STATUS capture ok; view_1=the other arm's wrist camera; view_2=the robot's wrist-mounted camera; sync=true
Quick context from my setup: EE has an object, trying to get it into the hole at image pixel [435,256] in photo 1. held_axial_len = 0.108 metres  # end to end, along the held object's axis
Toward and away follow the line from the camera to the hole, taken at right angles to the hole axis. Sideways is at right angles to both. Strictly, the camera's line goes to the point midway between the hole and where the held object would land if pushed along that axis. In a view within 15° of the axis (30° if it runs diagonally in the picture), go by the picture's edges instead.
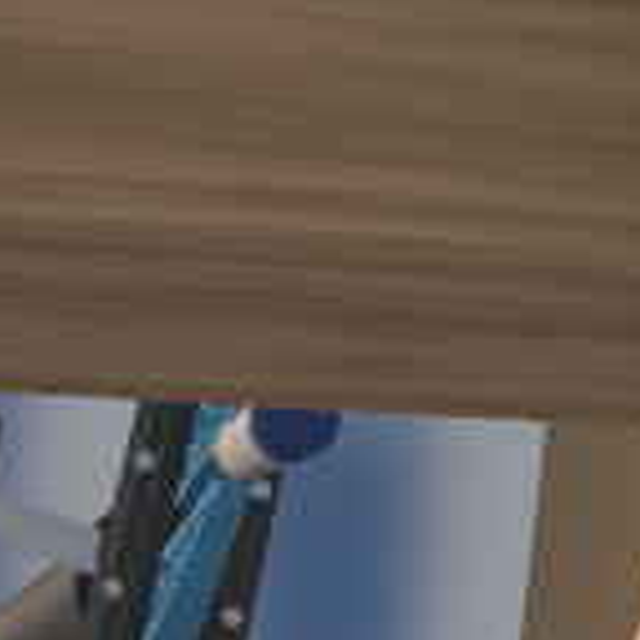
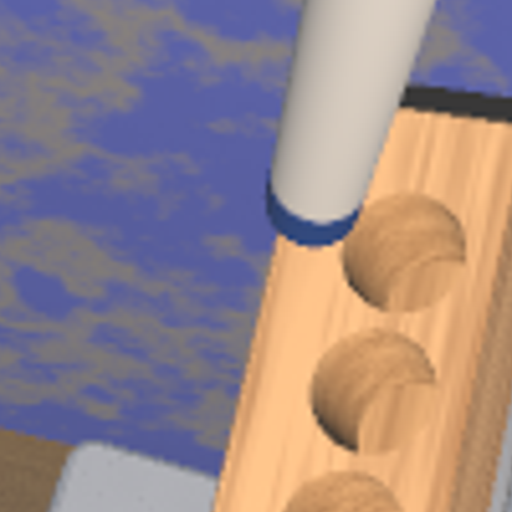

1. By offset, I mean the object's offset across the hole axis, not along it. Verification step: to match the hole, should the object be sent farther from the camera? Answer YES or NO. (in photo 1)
YES
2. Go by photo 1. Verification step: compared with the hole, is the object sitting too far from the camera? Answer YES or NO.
NO
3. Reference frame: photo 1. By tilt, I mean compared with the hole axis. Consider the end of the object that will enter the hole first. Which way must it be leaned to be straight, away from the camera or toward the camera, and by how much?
Away from the camera, 17°
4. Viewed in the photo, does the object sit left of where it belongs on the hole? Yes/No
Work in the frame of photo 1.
Yes
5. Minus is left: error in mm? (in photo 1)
-6 mm
